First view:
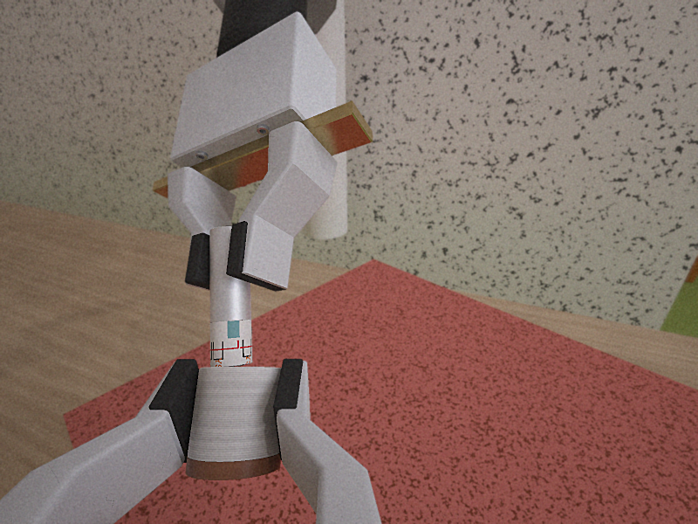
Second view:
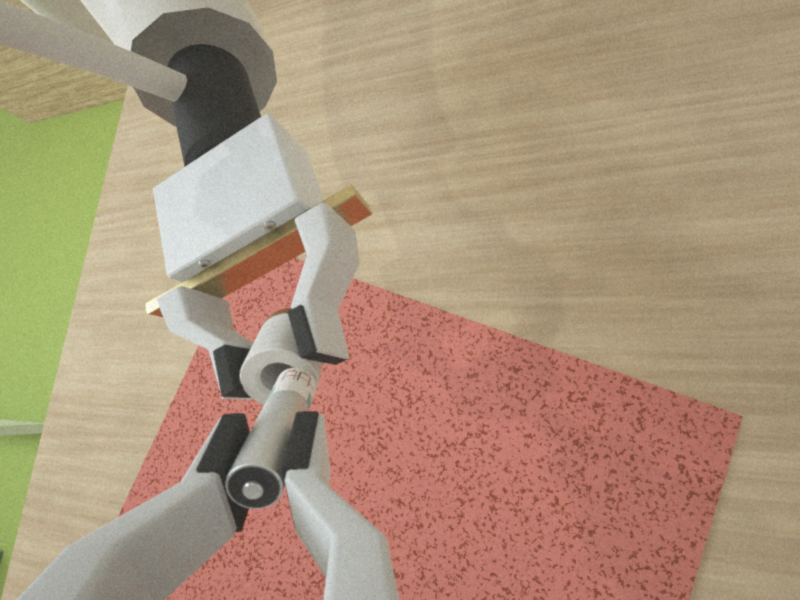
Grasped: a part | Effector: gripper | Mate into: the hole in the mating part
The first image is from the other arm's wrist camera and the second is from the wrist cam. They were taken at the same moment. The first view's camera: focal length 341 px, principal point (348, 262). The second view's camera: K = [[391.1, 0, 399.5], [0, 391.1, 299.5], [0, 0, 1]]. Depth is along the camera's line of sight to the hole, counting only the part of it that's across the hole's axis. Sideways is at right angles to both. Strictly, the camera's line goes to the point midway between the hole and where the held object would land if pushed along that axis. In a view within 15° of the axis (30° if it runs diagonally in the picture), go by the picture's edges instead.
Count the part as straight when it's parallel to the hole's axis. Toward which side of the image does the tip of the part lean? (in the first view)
Right
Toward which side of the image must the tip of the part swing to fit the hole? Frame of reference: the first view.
Left
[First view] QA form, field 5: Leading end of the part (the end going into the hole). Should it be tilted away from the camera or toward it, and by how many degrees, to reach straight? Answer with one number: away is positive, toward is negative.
-7°
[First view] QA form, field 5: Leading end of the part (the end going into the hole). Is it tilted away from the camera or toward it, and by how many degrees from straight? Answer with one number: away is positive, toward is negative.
7°
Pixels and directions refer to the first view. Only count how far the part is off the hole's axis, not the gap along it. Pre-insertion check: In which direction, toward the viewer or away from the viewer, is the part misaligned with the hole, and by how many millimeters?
Away from the viewer, 5 mm
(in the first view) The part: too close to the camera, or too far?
Too far
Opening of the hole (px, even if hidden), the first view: (244, 368)
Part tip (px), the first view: (231, 365)
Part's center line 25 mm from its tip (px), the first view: (230, 295)
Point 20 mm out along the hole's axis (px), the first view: (249, 311)
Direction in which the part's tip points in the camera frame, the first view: [0.08, 0.98, -0.18]
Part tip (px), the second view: (296, 384)
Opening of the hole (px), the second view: (279, 380)
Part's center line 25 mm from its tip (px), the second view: (279, 426)
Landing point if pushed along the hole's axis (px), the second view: (297, 382)
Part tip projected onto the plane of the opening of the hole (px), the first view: (231, 369)
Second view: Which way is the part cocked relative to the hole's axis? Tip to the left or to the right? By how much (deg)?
4° right
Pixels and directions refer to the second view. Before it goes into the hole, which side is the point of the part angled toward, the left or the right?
It's angled toward the right.
